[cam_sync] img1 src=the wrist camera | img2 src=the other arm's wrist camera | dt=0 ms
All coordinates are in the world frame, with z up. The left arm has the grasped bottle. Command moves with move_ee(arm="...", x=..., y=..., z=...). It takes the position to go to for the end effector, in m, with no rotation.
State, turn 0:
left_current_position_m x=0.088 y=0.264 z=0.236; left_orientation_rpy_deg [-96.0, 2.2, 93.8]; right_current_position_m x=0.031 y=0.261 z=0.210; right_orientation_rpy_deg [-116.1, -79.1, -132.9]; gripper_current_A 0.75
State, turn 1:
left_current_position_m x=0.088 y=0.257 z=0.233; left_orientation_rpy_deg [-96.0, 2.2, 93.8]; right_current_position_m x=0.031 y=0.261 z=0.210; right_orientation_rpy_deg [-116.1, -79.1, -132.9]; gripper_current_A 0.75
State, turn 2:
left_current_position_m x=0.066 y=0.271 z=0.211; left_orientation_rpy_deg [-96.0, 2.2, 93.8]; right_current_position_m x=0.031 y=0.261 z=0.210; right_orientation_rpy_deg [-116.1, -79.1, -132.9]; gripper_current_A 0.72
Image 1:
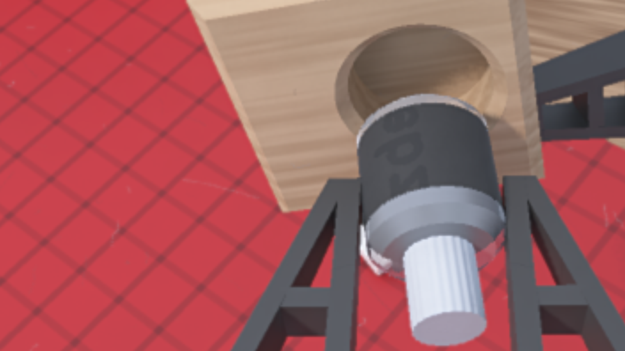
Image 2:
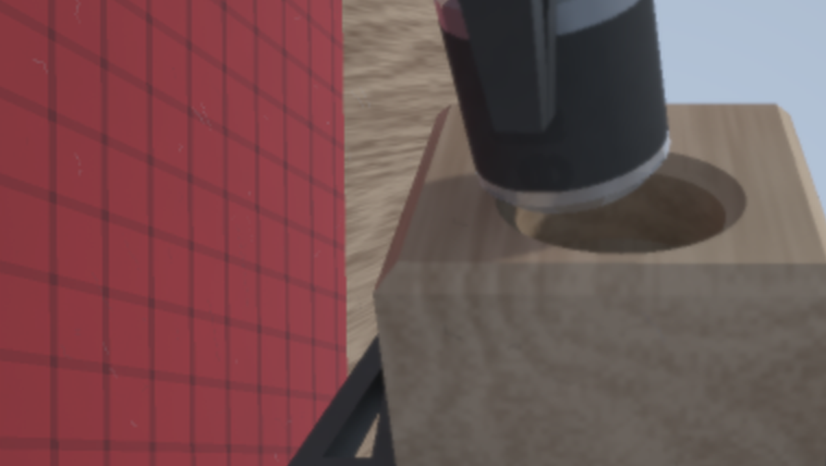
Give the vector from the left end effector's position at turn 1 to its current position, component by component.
x=-0.022 y=0.014 z=-0.022
